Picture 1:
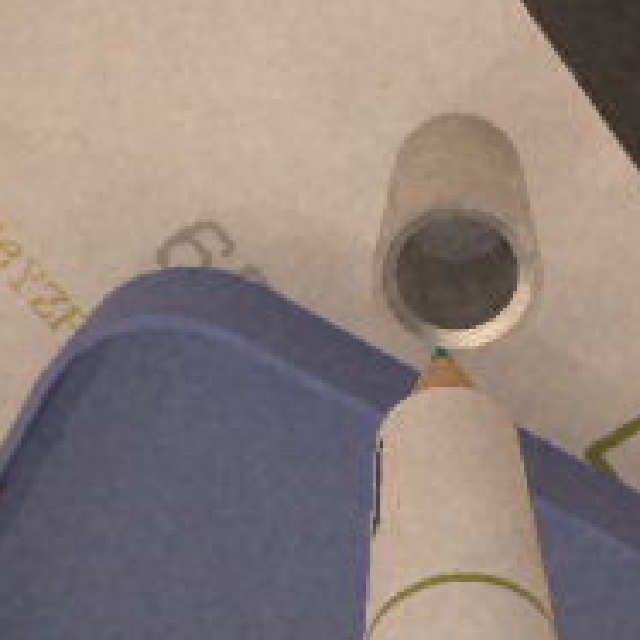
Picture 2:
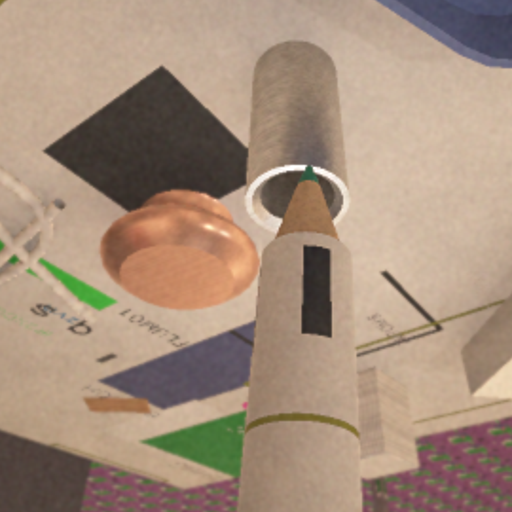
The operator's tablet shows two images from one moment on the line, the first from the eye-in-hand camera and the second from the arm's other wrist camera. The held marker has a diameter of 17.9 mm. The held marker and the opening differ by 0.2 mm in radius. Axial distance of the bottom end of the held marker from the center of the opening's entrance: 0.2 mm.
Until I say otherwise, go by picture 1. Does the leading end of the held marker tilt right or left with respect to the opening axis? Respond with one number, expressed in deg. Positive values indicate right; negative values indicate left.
-3

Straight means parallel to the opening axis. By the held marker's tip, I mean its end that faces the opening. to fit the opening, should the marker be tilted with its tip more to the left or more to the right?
right

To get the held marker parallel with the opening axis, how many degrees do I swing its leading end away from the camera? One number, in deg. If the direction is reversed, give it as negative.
0

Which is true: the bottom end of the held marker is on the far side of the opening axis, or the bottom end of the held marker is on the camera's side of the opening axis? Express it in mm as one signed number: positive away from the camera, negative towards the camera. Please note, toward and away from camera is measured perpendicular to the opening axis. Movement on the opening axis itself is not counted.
11.9

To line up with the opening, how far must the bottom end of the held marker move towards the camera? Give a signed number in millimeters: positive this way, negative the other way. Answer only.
11.9

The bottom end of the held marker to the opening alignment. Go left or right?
right

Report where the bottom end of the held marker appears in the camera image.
[441, 353]

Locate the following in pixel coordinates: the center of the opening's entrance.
[457, 279]

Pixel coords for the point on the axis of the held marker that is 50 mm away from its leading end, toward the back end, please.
[456, 578]

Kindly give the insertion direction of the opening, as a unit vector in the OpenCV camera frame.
[0.00, -0.32, 0.95]

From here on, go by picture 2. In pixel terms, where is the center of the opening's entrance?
[297, 203]

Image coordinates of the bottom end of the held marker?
[309, 168]

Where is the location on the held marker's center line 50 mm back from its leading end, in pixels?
[303, 374]

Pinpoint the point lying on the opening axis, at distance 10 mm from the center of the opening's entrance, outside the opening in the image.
[298, 234]

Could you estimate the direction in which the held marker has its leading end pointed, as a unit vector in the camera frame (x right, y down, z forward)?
[0.05, -0.76, 0.64]

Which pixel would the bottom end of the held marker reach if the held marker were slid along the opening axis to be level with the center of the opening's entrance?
[309, 167]

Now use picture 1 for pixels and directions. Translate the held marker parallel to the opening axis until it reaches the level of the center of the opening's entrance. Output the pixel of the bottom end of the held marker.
[441, 352]

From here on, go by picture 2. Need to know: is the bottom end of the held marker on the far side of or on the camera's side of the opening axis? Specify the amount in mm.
camera's side, 11.7 mm
